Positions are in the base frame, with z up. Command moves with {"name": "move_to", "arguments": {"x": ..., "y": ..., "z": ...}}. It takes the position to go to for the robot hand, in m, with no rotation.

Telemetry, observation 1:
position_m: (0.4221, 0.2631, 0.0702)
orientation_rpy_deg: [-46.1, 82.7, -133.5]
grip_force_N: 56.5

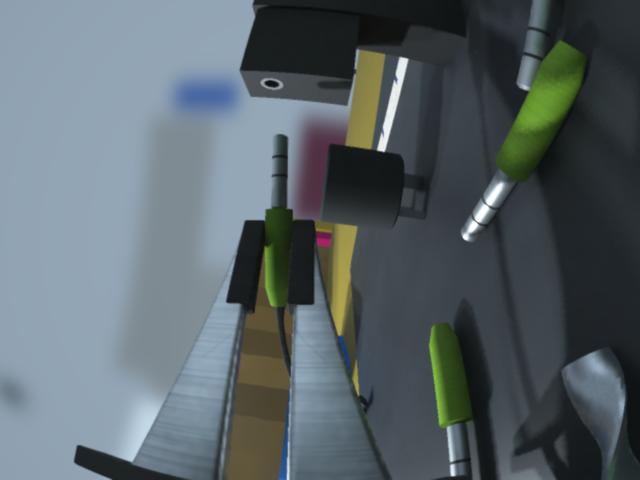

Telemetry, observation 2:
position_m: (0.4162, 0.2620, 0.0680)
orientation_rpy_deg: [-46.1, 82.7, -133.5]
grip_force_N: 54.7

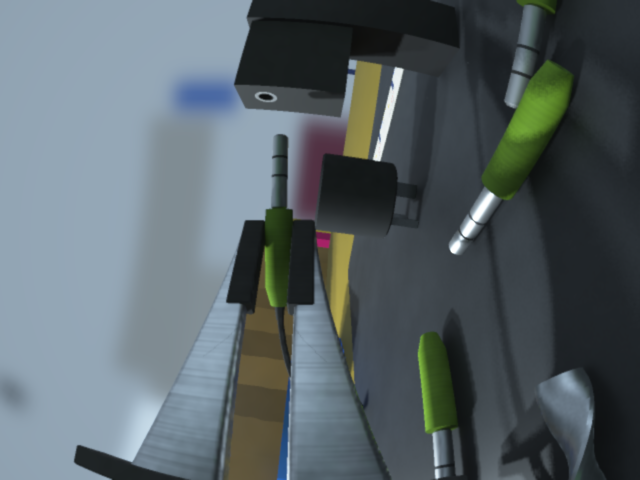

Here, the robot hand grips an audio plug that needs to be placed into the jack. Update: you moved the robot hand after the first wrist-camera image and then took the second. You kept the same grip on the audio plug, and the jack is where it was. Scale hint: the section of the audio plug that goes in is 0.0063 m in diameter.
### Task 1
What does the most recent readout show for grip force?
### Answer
54.7 N

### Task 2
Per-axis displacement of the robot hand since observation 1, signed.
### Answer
(-0.0059, -0.0011, -0.0022)
